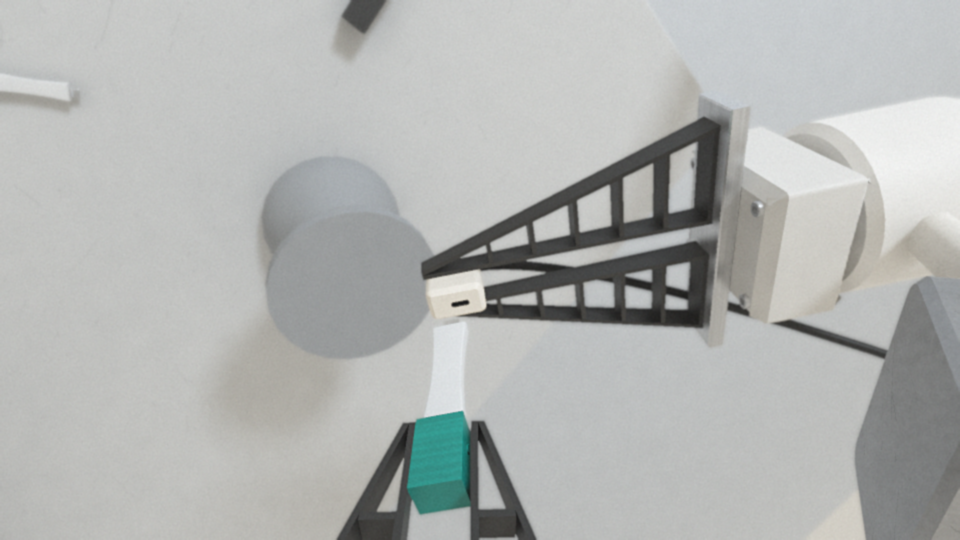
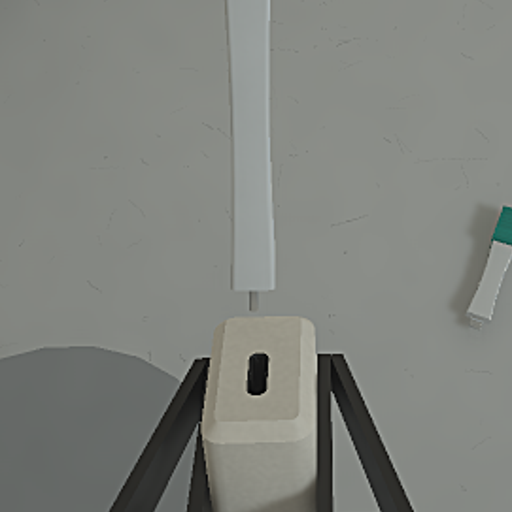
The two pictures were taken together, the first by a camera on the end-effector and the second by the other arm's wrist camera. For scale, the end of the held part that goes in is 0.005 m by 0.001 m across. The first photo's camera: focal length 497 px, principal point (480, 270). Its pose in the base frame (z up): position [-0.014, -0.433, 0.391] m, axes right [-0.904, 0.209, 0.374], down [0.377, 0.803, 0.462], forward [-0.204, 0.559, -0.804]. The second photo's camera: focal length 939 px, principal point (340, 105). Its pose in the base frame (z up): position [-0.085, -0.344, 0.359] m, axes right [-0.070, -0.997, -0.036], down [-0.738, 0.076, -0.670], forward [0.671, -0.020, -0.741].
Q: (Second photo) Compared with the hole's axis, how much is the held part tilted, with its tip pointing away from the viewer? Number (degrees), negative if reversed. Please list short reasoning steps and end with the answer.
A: If it were straight, the held part would be seen about 49° from end-on
It's seen about 52° from end-on
Its tail end leans 52 - 49 = 3° away from the viewer, so its tip points toward the viewer
Answer: -3
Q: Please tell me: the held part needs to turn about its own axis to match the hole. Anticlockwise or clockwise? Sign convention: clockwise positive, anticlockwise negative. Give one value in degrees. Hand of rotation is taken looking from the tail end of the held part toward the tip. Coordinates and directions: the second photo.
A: 3
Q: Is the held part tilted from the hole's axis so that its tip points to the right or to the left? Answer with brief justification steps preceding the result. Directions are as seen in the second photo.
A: Tip at (254, 297)
30 mm back along its center line: (249, 44)
If it were straight, that would be at (231, 52)
The difference has a component of 18.3 px to the right
At about 10.76 px/mm, that's 18.3 / 10.76 = 1.7 mm
Its tail end leans asin(1.7 / 30) = 3° that way, so its tip points to the left
Answer: left
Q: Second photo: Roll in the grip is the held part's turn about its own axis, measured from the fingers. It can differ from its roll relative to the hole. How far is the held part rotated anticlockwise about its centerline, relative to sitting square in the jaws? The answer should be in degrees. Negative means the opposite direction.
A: 12
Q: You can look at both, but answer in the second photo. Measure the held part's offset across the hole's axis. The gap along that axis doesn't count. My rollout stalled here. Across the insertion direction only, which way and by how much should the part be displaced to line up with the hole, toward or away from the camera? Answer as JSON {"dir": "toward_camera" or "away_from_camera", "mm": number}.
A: {"dir": "toward_camera", "mm": 3.2}
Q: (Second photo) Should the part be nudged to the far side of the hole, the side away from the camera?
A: No
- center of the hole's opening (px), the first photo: (460, 303)
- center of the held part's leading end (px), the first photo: (451, 320)
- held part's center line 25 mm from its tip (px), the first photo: (447, 375)
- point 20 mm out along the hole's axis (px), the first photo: (463, 343)
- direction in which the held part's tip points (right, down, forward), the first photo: [-0.01, -0.50, 0.87]
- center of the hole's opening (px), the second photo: (257, 373)
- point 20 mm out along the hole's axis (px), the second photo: (244, 229)
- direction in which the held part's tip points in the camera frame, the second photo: [-0.03, 0.89, 0.45]
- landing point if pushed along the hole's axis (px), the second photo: (259, 352)
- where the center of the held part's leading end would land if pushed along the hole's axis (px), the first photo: (450, 305)
